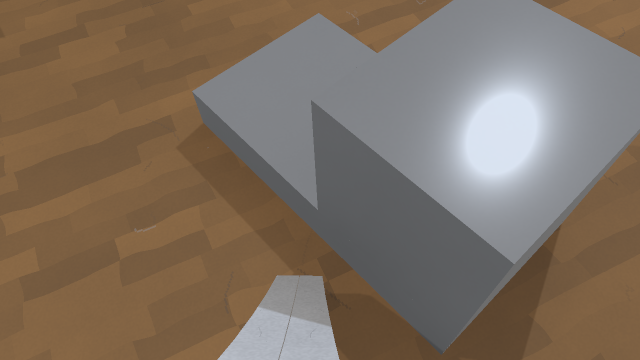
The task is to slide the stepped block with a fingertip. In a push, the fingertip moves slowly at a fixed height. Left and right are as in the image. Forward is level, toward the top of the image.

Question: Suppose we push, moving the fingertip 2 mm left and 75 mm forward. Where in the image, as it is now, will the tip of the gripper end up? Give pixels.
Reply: [299, 90]

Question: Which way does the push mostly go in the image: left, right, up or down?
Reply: up

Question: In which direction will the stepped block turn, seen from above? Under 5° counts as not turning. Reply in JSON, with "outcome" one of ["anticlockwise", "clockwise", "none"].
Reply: {"outcome": "clockwise"}

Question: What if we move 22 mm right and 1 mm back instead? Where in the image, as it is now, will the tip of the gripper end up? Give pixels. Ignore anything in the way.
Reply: [379, 291]

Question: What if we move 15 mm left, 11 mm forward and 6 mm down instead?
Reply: [254, 259]
